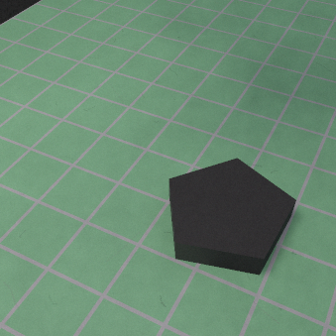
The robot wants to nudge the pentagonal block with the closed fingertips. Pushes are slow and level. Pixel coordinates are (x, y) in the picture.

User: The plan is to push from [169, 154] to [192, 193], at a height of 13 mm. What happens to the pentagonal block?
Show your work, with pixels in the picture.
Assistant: In the picture, it goes mostly down.
The center of mass is at [226, 213]. Projected to the push's height, it's at [227, 209].
The push's line passes left of the center of mass.
Pushing down, left of the center of mass, turns it counterclockwise.
Answer: It slides, and turns counterclockwise by about 5° (seen from above).
